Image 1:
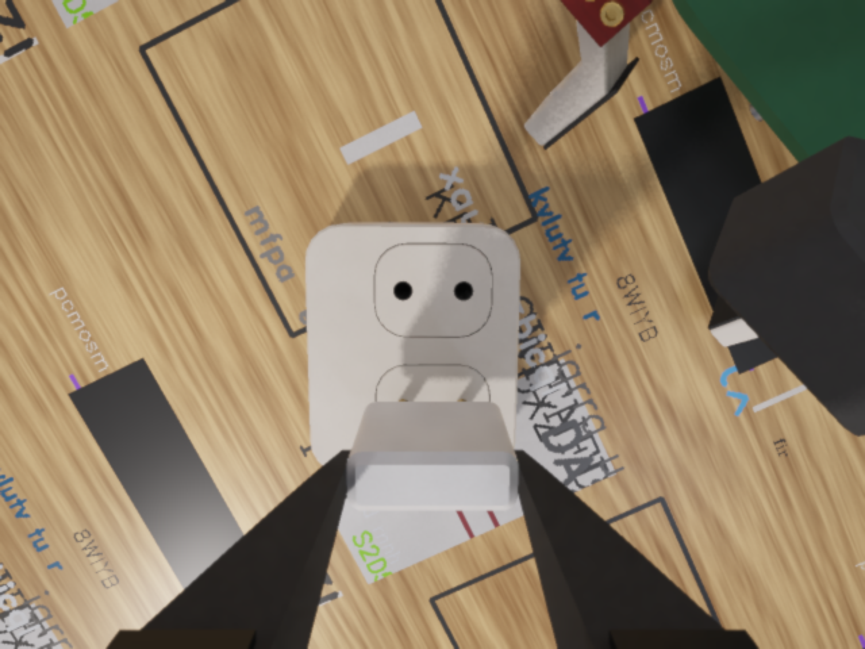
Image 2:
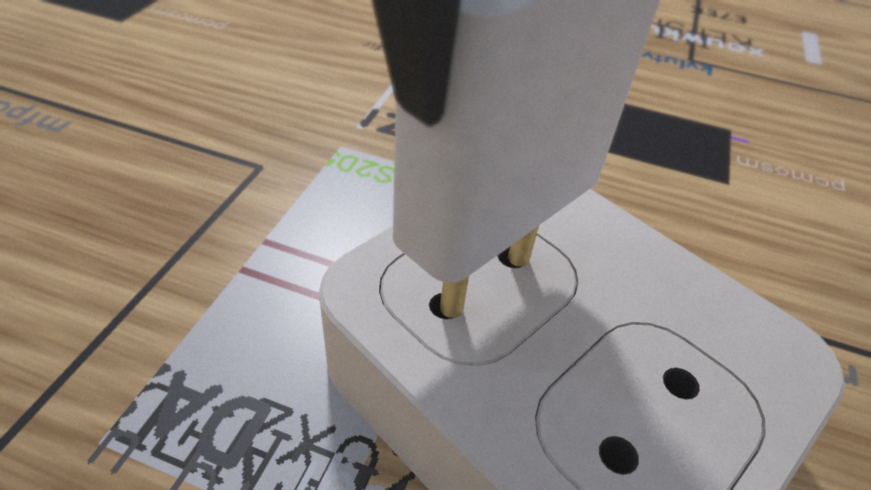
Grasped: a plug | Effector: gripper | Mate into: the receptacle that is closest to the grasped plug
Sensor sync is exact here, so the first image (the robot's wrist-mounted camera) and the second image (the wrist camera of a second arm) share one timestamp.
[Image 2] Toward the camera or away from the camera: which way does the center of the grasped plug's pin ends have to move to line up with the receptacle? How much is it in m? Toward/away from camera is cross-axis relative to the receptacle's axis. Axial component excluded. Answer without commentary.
Away, 0.0007 m
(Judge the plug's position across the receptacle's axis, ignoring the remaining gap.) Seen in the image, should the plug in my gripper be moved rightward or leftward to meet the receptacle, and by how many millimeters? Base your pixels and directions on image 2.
Leftward, 1.2 mm
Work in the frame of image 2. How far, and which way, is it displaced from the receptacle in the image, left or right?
1.2 mm right
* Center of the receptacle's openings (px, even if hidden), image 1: [432, 409]
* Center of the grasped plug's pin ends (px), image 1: [432, 405]
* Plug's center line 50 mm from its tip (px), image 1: [432, 463]
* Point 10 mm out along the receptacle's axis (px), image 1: [432, 418]
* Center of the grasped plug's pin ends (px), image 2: [486, 283]
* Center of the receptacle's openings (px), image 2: [480, 280]
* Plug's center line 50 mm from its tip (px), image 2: [535, 39]
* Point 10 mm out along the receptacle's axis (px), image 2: [487, 244]
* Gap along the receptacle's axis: 0.0001 m
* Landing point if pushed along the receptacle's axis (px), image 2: [486, 284]
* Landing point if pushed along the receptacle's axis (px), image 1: [432, 404]
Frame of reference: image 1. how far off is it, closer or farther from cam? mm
closer, 1.4 mm
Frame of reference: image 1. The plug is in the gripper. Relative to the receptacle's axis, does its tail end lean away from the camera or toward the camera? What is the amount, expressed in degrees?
0°
